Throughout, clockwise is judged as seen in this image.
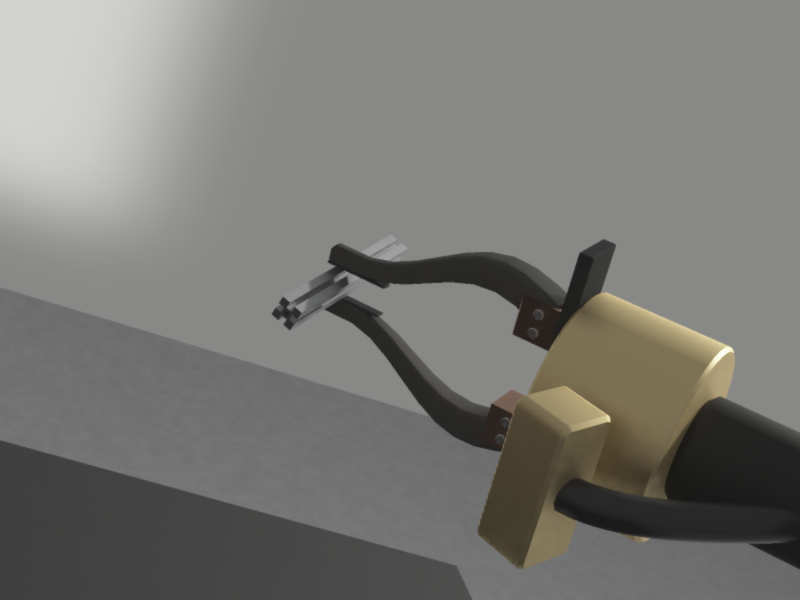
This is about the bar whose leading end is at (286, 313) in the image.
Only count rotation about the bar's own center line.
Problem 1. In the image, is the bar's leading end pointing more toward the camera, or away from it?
Toward
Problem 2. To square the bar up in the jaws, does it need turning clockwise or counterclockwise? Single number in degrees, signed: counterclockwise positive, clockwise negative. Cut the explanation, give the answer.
+20
